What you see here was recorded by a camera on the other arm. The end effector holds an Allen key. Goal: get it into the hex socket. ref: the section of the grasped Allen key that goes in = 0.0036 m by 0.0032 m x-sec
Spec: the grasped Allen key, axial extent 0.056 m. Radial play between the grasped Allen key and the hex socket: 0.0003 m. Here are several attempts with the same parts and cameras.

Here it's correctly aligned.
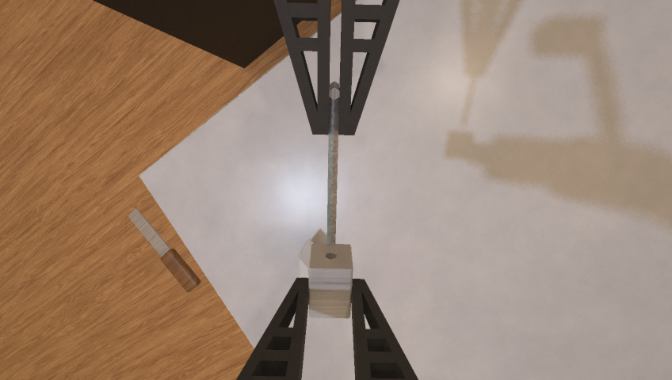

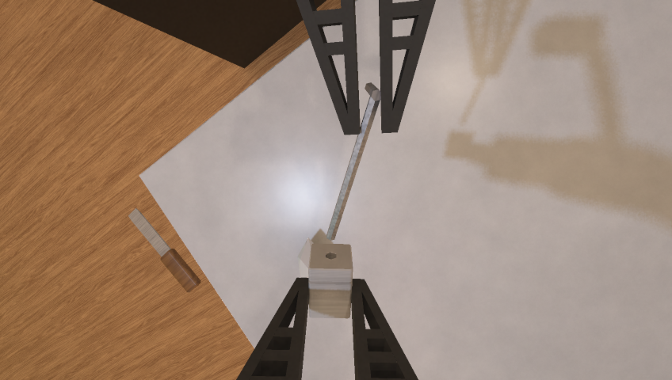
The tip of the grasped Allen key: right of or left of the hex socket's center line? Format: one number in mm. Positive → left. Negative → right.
0.4

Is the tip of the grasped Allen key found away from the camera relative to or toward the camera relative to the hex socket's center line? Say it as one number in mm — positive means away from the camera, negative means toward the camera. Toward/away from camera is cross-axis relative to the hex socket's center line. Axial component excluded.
2.4
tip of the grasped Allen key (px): [330, 238]
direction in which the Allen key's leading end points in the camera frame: [-0.27, 0.88, 0.39]

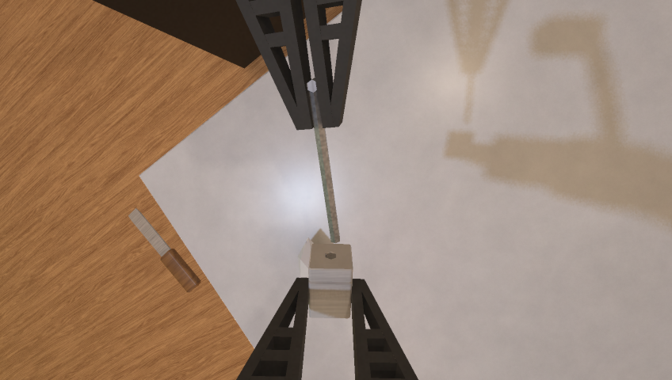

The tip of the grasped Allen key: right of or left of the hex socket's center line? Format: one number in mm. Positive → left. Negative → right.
-1.6

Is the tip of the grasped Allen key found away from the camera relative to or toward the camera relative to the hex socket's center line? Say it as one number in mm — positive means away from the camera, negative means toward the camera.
-1.9
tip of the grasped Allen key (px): [335, 240]
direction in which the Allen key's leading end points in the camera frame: [0.12, 0.91, 0.40]

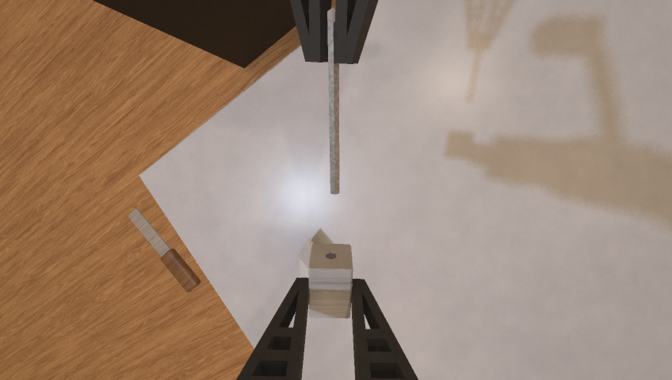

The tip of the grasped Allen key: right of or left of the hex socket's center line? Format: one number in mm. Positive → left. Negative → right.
-0.9

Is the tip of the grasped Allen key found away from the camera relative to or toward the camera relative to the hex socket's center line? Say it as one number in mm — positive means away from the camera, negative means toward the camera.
0.5
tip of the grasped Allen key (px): [334, 192]
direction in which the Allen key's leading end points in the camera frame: [0.01, 0.92, 0.38]

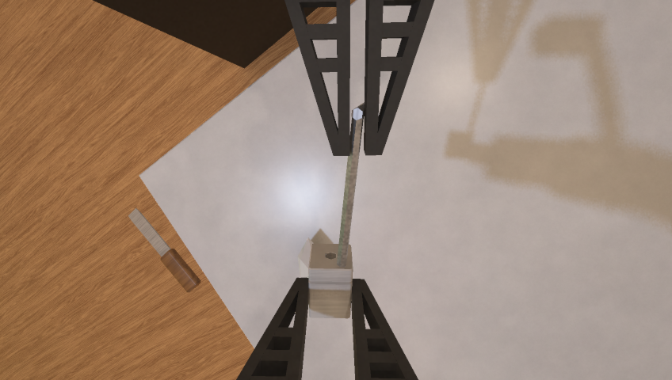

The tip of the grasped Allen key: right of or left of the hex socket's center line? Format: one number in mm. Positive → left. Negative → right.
-4.0

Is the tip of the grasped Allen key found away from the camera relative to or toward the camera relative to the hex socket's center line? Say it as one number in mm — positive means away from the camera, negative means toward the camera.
-5.6
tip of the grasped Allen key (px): [341, 264]
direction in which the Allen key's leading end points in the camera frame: [-0.08, 0.91, 0.40]

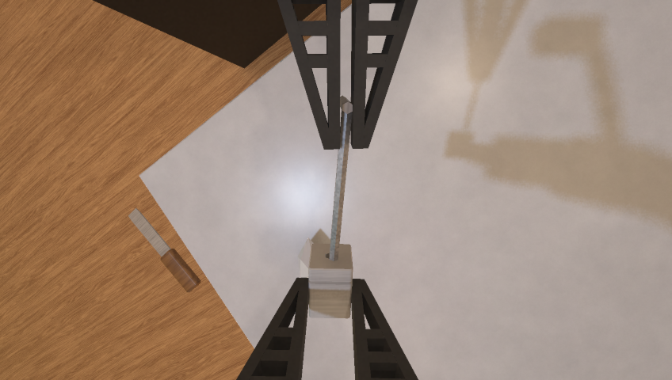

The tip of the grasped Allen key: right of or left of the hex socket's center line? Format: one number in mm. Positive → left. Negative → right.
-0.9

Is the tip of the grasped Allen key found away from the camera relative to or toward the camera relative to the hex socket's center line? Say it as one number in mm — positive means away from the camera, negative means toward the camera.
-3.6
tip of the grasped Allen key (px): [333, 258]
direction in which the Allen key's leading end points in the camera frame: [-0.08, 0.93, 0.35]
